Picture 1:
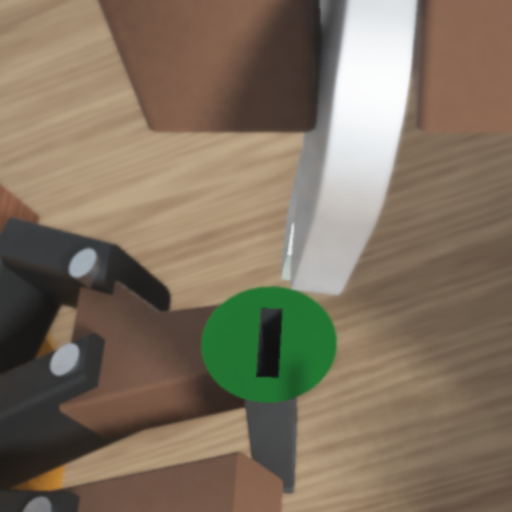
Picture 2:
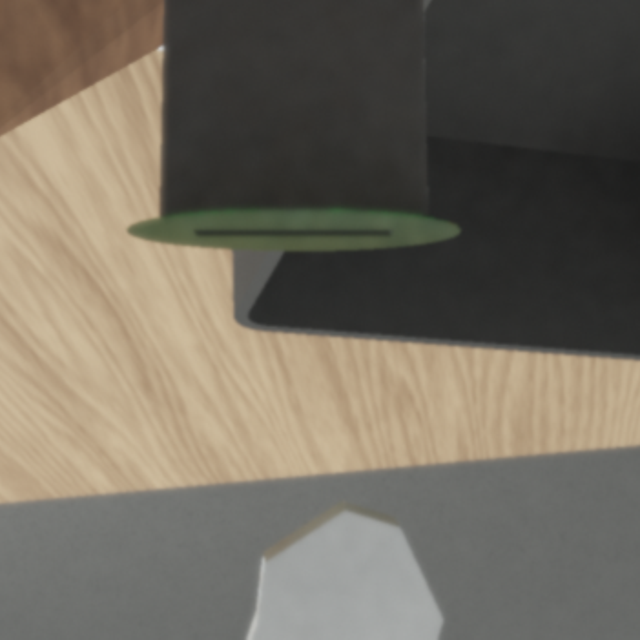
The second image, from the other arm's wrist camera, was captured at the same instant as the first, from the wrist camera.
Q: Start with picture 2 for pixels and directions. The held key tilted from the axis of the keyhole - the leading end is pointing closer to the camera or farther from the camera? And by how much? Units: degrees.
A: 6° closer

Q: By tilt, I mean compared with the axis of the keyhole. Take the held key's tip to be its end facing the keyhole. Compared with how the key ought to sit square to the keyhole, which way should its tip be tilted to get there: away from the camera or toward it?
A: Away from the camera
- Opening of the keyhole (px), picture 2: [293, 232]

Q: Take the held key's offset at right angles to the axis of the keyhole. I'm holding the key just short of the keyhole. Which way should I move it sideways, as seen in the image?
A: Left.

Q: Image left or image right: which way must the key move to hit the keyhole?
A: Image left
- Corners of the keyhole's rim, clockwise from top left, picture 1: [260, 308], [282, 308], [278, 378], [256, 377]
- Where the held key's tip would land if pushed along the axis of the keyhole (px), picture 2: [367, 238]
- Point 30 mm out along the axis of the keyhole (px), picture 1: [256, 144]
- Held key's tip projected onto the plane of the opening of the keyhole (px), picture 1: [294, 316]
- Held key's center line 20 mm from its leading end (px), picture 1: [316, 169]
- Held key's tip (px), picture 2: [370, 514]
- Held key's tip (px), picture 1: [293, 251]

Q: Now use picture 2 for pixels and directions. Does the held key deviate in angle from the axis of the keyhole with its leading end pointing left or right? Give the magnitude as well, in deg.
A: 18° right

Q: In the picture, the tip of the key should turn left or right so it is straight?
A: left
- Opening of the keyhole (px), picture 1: [269, 342]
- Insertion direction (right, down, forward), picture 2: [0.00, -0.98, 0.21]
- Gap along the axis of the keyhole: 11.6 mm

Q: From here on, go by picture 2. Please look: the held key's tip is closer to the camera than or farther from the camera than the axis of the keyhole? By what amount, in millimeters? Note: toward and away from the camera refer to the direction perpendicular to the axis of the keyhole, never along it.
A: 2.5 mm farther
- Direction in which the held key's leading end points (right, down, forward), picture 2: [0.30, -0.95, 0.09]

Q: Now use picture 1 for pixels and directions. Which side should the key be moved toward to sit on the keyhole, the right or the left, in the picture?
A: left

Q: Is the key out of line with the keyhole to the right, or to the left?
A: right
